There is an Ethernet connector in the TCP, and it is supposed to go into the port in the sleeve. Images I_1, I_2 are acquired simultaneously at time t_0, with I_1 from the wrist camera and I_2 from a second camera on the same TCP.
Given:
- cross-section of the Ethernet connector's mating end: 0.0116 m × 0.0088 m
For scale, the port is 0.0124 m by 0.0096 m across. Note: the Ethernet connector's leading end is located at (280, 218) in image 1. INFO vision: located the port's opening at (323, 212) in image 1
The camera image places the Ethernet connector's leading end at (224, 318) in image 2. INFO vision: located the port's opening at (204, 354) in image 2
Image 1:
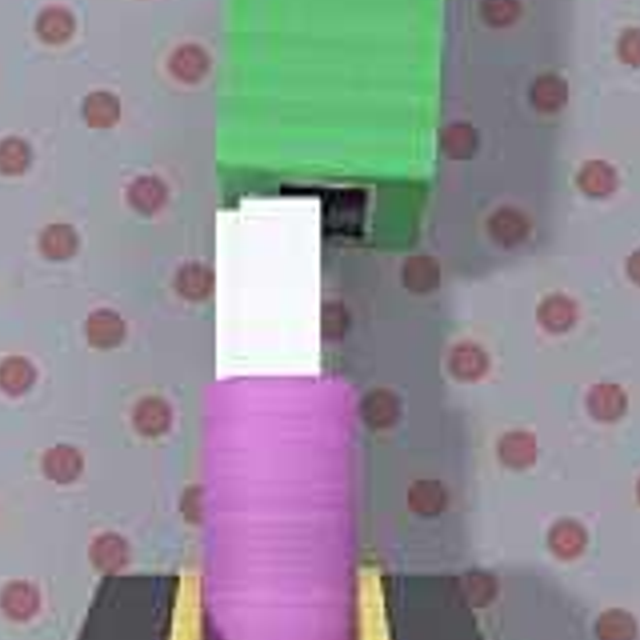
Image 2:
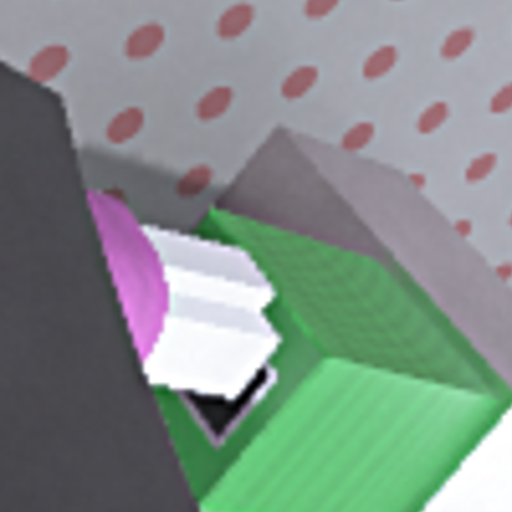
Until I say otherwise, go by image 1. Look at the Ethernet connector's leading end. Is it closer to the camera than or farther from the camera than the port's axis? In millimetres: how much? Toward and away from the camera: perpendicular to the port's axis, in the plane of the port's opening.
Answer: 0 mm
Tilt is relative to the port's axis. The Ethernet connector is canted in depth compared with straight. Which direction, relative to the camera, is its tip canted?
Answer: Toward the camera
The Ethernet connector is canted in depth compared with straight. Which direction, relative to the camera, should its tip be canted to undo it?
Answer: Away from the camera
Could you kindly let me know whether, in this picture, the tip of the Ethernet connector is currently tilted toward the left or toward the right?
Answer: The tip is tilted toward the left.
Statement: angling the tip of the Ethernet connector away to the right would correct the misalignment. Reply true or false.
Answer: true
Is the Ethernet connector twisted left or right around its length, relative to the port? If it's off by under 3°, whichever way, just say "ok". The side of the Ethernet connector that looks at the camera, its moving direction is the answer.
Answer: ok
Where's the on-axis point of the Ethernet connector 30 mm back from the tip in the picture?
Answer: (280, 563)
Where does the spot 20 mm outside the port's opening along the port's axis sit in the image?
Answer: (309, 440)
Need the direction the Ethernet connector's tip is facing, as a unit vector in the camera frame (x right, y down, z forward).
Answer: [0.00, -1.00, 0.02]
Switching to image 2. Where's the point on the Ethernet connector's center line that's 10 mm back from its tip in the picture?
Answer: (144, 301)
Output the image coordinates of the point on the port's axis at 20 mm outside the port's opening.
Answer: (52, 318)
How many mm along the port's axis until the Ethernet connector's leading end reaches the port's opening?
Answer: 1 mm
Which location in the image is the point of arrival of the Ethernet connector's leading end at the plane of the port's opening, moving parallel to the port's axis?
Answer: (228, 319)
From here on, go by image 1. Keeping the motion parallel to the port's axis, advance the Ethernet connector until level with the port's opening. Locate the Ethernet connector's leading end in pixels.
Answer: (280, 212)
